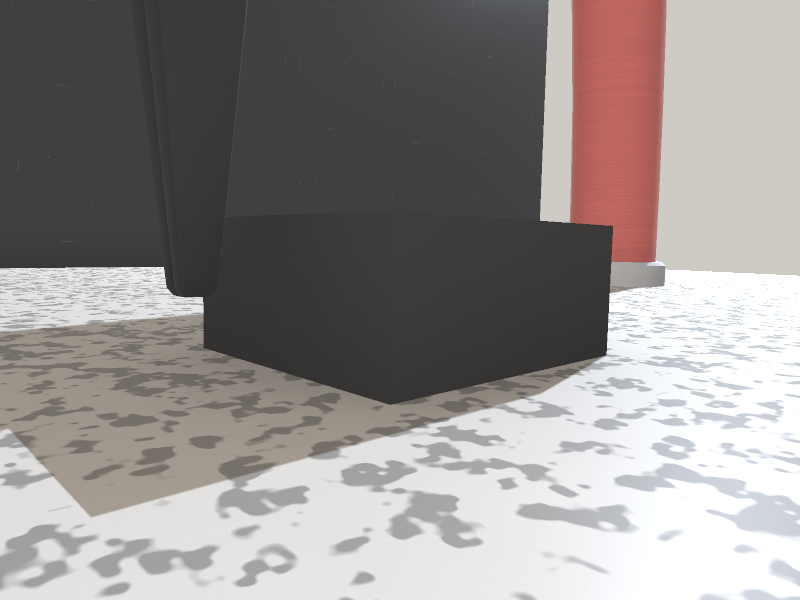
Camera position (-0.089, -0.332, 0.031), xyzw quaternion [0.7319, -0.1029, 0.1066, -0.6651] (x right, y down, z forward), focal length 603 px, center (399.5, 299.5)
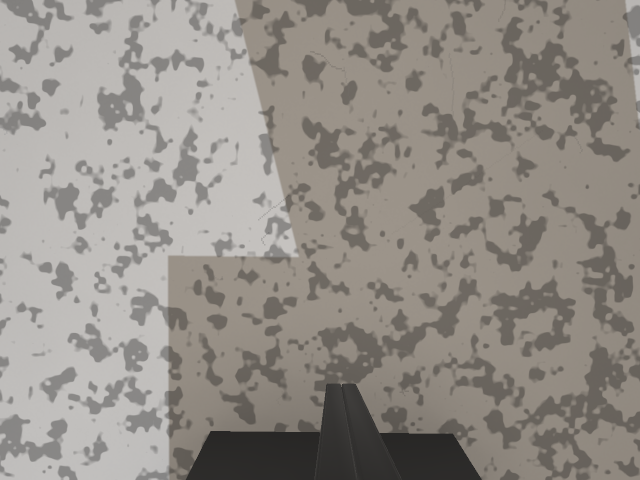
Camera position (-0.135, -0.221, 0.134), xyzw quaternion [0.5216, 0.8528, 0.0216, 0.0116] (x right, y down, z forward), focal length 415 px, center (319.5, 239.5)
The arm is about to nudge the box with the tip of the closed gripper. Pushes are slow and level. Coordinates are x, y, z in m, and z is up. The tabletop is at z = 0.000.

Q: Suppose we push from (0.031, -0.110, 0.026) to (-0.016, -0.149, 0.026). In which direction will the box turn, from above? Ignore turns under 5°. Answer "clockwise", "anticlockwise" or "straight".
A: straight
